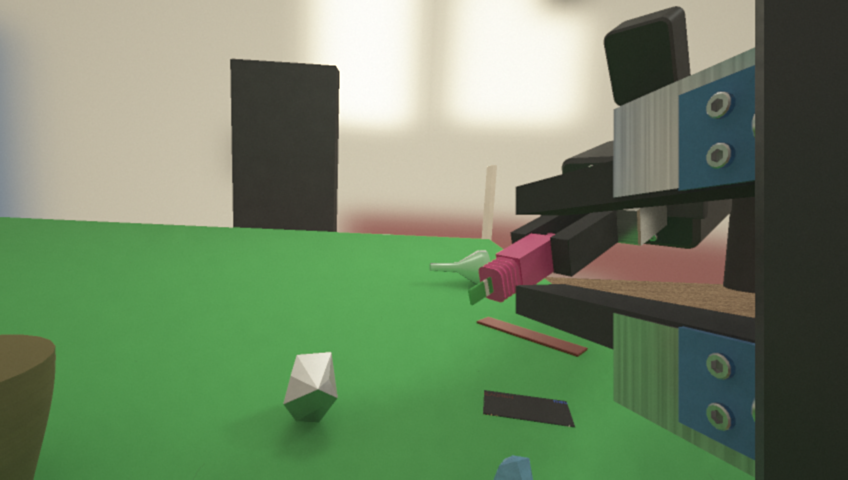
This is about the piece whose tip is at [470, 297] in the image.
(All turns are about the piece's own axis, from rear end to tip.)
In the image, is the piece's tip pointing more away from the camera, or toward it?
toward
